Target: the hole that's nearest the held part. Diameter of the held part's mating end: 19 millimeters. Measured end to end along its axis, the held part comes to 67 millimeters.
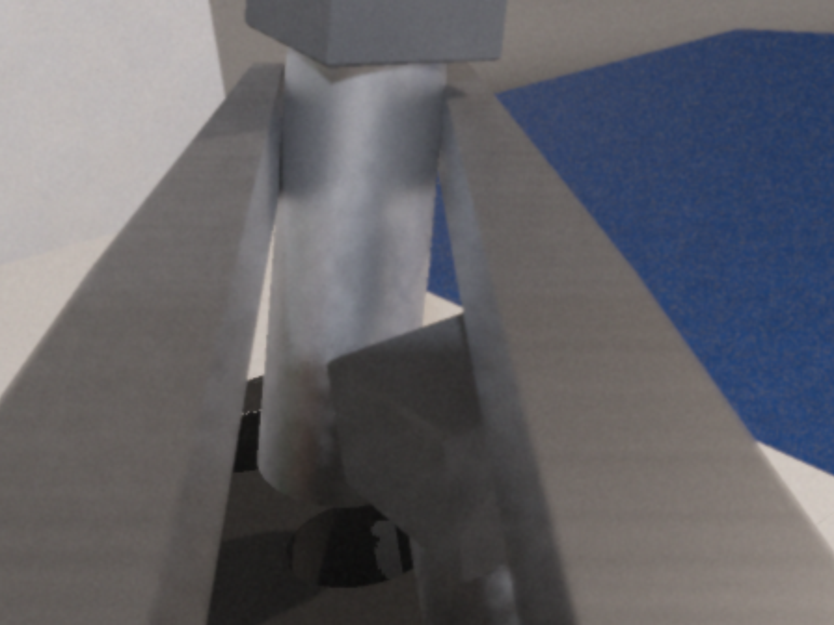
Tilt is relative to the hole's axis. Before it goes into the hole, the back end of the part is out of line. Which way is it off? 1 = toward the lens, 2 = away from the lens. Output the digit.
1
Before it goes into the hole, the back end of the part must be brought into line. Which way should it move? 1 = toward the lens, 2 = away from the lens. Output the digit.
2
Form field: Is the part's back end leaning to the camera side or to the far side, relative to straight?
The back end leans 5° to the camera side.
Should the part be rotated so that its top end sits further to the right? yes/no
no
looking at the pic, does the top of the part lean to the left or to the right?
right
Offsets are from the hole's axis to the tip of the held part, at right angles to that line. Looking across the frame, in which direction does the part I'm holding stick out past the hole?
To the left.
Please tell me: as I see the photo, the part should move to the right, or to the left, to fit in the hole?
To the right
